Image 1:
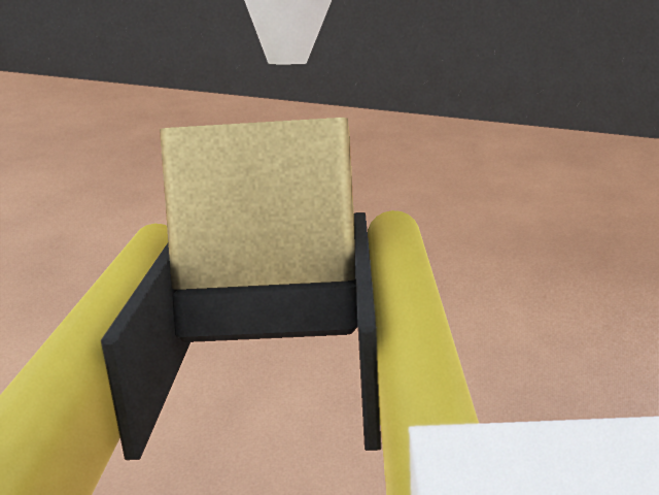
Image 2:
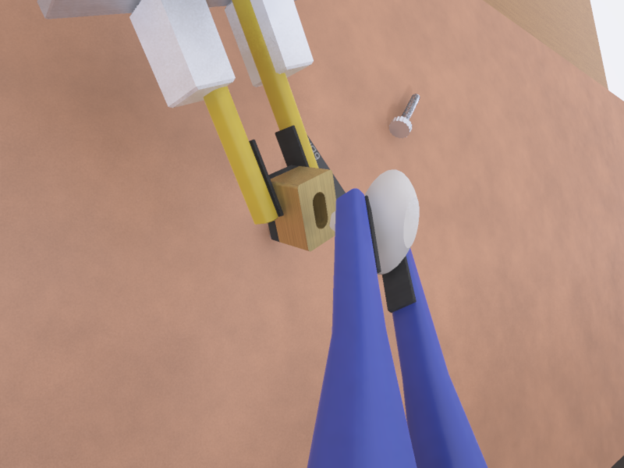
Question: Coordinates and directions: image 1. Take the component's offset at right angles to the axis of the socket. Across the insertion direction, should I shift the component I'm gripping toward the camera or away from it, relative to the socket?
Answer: I should shift it toward the camera.
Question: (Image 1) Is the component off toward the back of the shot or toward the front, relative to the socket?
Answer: Toward the back
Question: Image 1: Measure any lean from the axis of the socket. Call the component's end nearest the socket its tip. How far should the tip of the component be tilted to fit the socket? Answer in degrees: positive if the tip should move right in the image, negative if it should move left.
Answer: +4°
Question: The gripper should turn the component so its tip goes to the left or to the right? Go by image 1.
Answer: So the tip goes to the right.
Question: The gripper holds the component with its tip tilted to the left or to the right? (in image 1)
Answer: The tip is tilted to the left.
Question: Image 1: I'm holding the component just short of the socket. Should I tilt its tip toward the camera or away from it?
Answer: Toward the camera.
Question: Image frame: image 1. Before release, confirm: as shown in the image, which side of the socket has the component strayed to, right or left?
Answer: Right
